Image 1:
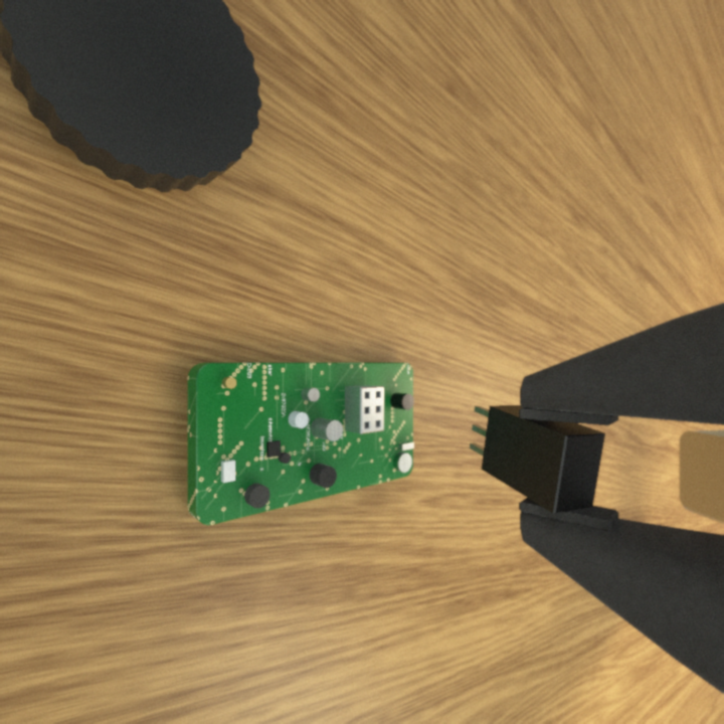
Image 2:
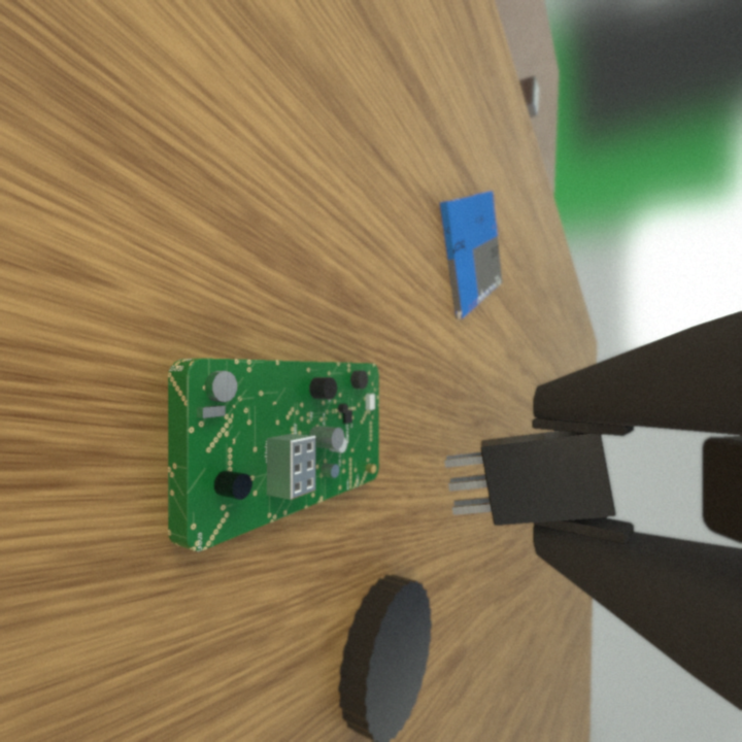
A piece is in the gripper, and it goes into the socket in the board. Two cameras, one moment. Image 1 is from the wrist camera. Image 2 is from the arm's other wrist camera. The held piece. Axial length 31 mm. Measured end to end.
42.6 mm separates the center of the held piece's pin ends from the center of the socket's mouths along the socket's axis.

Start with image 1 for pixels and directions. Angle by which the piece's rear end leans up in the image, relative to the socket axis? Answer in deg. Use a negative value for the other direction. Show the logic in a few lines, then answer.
Tip at [481, 426]
30 mm back along its center line: [575, 470]
If it were straight, that would be at [601, 442]
The difference has a component of 30.5 px down in the image
At about 4.83 px/mm, that's 30.5 / 4.83 = 6.3 mm
Its rear end leans asin(6.3 / 30) = 12° that way, so its tip points up in the image
=> -12
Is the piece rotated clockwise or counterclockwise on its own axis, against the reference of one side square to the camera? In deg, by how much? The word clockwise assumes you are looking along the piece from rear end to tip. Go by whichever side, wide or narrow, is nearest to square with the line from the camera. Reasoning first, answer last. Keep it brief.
Across its tip, its midline runs from [479, 447] to [484, 405]
Square to the camera, that would run from [472, 446] to [491, 407]
So it's rolled about 22° counterclockwise
=> Counterclockwise, 22°
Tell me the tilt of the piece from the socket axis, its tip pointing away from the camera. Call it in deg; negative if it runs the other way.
16
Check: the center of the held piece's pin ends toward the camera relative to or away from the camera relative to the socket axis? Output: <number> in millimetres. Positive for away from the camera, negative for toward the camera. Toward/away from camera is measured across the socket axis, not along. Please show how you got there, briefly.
Image 1: tip at [481, 426], socket at [373, 409]
Image 2: tip at [449, 484], socket at [304, 466]
Let g be the gap along the axis, d the offset away from image 1's camera, and s the offset downward in image 1
s ≈ 0.9 mm
In image 1 it looks 29.5 mm out along the axis: 0.67 g + 0.74 d = 29.5
In image 2 it looks 32.4 mm out along the axis: 0.78 g - 0.62 d - 0.06 s = 32.4
Solving: g = 42.6 mm, d = 1.3 mm
=> 1.3
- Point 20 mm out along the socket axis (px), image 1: [416, 415]
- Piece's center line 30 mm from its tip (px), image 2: [595, 469]
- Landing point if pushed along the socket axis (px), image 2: [302, 463]
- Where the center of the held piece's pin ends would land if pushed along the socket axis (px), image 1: [375, 412]
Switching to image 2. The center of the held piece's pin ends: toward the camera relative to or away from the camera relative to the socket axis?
Toward
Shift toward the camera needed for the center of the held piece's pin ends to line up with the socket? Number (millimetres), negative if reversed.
-1.3
